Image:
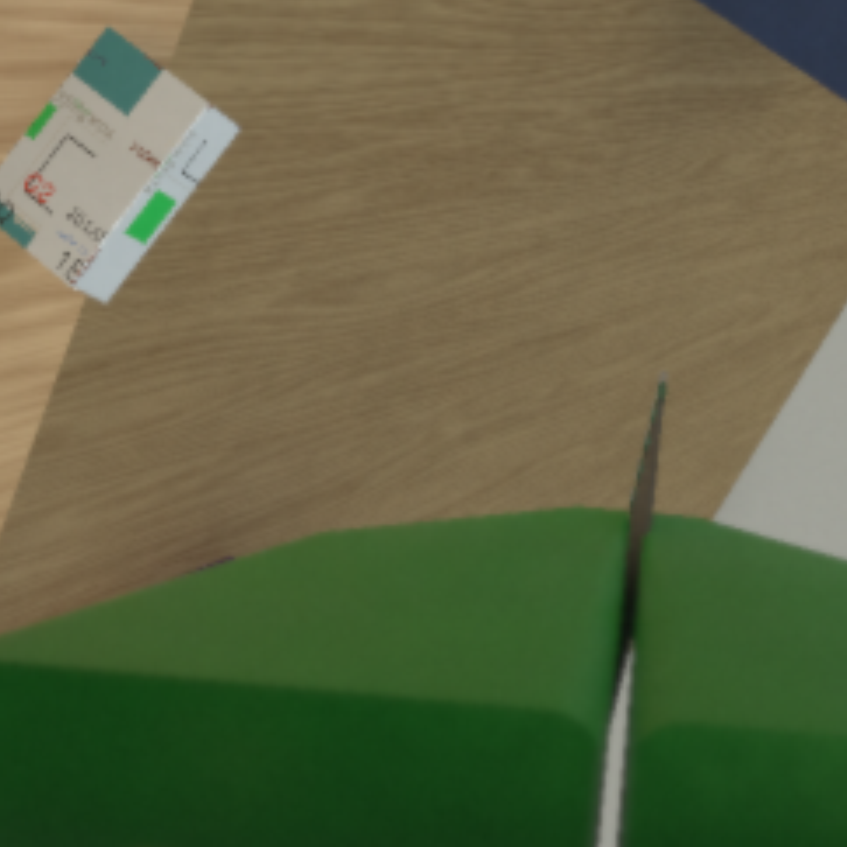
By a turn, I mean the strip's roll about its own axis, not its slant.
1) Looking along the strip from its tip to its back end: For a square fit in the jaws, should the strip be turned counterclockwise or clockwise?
Clockwise

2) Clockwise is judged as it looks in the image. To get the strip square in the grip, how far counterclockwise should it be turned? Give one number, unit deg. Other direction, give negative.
8

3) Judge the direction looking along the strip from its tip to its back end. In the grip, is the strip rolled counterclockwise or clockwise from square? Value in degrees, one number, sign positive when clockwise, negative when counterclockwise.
-8
